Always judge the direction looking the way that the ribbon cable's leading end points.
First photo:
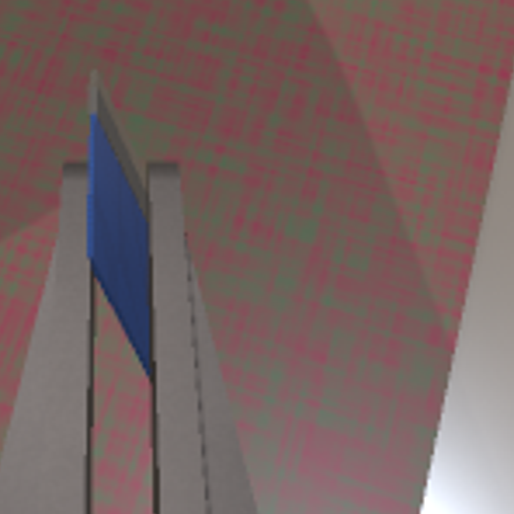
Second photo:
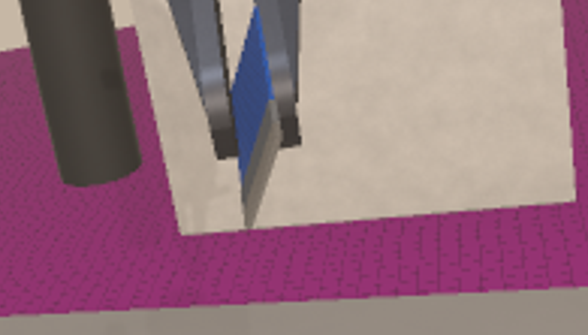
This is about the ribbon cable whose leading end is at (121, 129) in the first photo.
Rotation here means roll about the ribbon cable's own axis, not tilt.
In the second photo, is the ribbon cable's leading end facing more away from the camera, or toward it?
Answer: toward

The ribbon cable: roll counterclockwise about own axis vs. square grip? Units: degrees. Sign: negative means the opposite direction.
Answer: 19.7
